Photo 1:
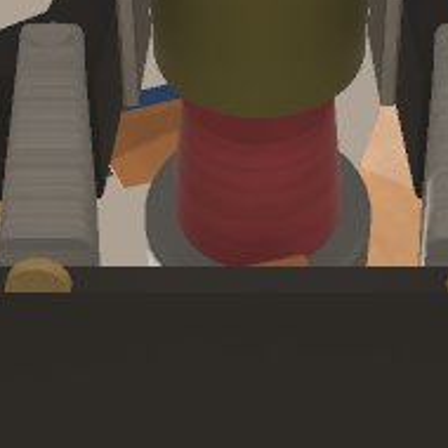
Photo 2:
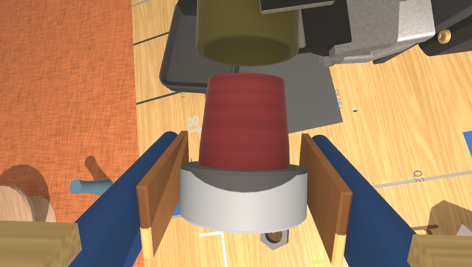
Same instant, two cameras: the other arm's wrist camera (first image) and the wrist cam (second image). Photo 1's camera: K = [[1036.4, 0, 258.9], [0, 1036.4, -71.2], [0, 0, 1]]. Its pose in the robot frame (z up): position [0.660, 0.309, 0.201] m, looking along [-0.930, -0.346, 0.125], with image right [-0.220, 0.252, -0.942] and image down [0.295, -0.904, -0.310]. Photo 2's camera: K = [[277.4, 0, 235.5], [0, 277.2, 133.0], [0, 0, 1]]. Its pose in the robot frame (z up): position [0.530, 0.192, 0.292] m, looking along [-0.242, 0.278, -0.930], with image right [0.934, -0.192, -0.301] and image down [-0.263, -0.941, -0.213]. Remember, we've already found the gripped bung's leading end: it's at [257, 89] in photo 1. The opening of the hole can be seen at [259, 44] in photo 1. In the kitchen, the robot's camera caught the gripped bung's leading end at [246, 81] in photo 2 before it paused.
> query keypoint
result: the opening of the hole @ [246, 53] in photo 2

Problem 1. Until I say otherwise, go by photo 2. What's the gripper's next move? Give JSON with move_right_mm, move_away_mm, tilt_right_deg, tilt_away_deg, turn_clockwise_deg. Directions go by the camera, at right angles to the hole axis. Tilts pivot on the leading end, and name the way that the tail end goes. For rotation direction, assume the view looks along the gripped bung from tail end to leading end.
{"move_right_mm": 0.0, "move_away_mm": 0.2, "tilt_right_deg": 0, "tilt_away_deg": 0, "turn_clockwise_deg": 0}
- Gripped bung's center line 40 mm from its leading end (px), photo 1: [257, 254]
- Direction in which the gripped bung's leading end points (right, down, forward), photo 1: [0.00, -0.82, -0.57]
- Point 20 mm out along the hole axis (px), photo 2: [245, 116]
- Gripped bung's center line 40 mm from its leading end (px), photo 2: [242, 209]
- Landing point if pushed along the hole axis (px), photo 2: [246, 53]
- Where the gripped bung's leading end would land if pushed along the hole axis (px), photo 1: [257, 44]
